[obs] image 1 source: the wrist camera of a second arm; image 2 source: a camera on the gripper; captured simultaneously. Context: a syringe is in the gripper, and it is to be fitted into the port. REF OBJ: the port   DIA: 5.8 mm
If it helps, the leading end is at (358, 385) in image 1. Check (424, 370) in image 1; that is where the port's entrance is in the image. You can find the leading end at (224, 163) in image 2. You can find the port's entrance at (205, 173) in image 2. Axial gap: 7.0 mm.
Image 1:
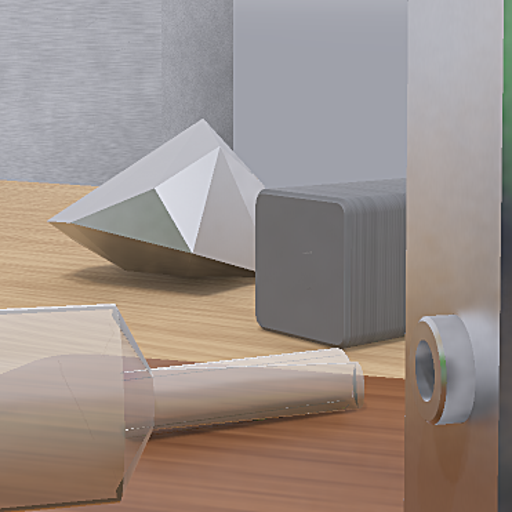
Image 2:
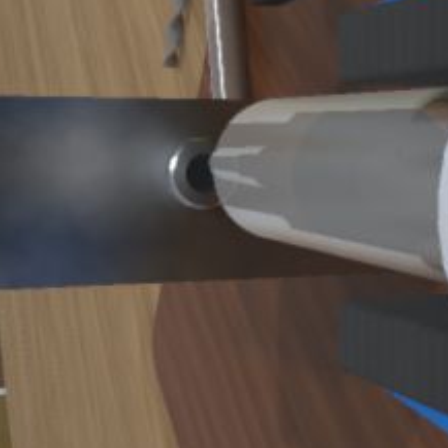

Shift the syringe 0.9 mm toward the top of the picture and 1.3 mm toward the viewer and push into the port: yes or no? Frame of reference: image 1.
No. That move goes the wrong way. Shift the syringe 0.9 mm toward the top of the picture and 1.3 mm away from the viewer. Then guide it straight in.
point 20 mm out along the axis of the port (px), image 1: (216, 385)
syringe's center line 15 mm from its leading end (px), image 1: (196, 396)
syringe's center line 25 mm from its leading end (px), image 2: (289, 169)
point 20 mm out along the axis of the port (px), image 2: (251, 176)
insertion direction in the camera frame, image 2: [-0.37, 0.00, 0.93]
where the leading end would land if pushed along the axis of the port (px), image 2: (208, 162)
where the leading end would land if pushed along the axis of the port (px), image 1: (429, 380)

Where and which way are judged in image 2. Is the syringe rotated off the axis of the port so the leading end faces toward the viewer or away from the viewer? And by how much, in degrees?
0 degrees
